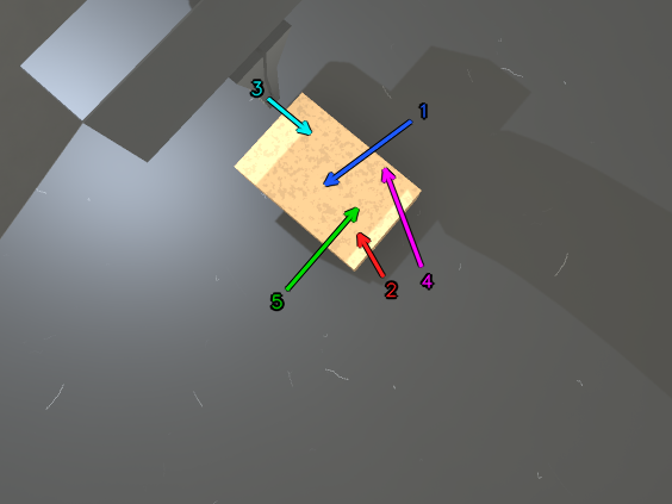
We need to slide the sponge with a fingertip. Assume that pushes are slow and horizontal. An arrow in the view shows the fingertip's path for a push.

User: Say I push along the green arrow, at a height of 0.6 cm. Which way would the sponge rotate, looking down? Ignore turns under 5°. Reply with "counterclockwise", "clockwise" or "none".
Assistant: counterclockwise
